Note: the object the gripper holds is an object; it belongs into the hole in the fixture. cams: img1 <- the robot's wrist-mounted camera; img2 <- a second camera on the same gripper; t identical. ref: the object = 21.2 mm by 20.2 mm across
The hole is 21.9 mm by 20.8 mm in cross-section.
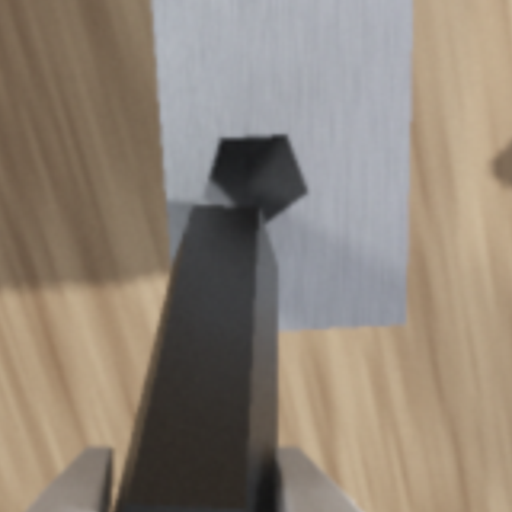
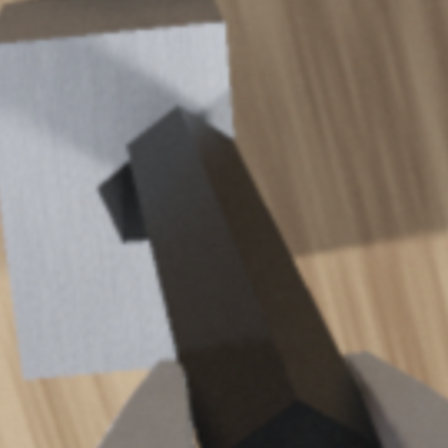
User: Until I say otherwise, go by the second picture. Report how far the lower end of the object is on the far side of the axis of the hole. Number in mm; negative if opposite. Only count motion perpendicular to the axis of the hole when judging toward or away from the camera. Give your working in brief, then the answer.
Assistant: The second picture: tip at (179, 157), hole at (150, 198)
The first picture: tip at (225, 247), hole at (255, 179)
Let g be the gap along the axis, d the offset away from the second picture's camera, and s the offset to the right in the second picture
s ≈ 6.9 mm
In the second picture it looks -7.7 mm out along the axis: 0.36 g + 0.93 d - 0.04 s = -7.7
In the first picture it looks 12.6 mm out along the axis: 0.37 g - 0.92 d - 0.12 s = 12.6
Solving: g = 8.4 mm, d = -11.2 mm
So: -11.2

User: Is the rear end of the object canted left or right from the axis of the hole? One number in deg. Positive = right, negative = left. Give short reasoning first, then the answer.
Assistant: Tip at (179, 157)
50 mm back along its center line: (223, 279)
If it were straight, that would be at (195, 264)
The difference has a component of 26.3 px right
At about 6.51 px/mm, that's 26.3 / 6.51 = 4.0 mm
Its rear end leans asin(4.0 / 50) = 5° that way, so its tip points left
So: 5

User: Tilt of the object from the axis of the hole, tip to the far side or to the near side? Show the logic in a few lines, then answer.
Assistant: If it were straight, the object would be seen about 19° from end-on
It's seen about 23° from end-on
Its rear end leans 23 - 19 = 4° to the far side, so its tip points to the near side
So: near side

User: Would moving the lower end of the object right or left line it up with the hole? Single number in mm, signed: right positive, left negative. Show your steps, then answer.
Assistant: Tip at (179, 157), hole at (150, 198)
Gap along the axis ≈ 8.3 mm
Pushed straight in, it lands at (177, 144)
Its miss has a component of 33.1 px right
Scale that way ≈ 4.82 px/mm
Offset = 33.1 / 4.82 = 6.9 mm
So: -6.9
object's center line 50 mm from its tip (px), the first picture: (210, 368)
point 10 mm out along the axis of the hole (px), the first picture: (258, 197)
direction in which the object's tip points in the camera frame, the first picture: [0.08, -0.32, 0.94]
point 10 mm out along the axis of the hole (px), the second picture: (151, 217)
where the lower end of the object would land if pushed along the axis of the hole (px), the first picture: (224, 231)

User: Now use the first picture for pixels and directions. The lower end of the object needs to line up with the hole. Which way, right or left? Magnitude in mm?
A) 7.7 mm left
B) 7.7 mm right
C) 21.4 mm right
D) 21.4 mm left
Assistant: B

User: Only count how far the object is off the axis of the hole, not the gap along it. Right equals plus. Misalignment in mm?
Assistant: -7.7 mm

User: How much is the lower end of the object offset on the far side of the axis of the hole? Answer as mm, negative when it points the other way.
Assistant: 10.6

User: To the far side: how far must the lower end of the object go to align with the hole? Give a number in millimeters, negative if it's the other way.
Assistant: -10.6
